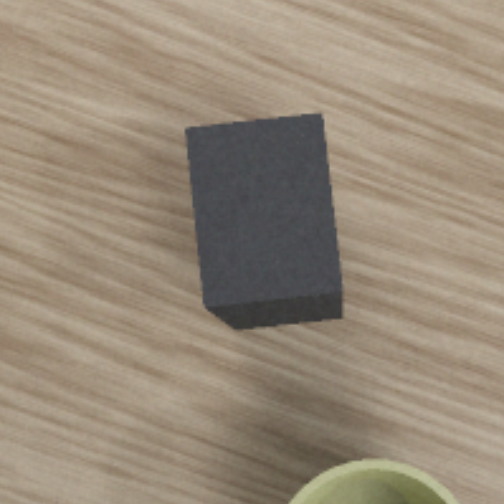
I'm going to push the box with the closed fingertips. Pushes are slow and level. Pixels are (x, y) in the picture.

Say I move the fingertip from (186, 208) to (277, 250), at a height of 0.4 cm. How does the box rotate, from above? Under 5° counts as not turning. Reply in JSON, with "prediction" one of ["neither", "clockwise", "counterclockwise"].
{"prediction": "clockwise"}
